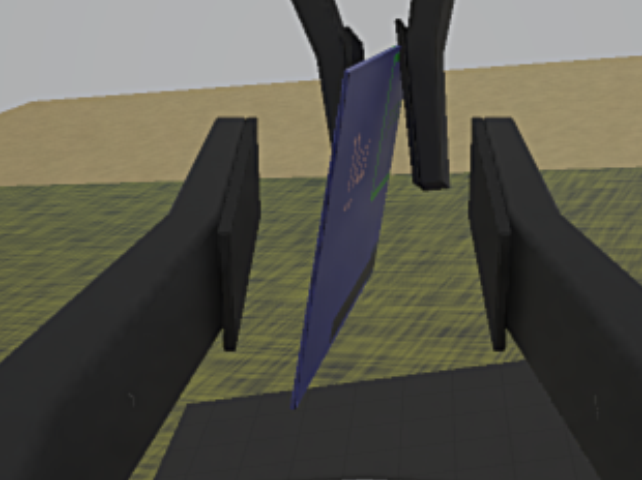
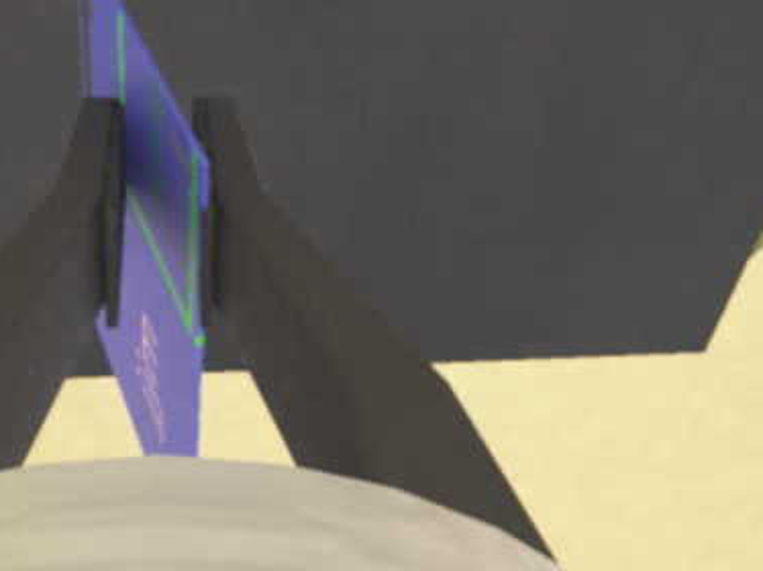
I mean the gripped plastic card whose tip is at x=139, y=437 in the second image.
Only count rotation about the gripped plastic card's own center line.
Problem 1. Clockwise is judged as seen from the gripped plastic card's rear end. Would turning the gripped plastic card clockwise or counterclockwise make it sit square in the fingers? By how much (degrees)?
clockwise, 18°
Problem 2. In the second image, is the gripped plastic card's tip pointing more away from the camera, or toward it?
away
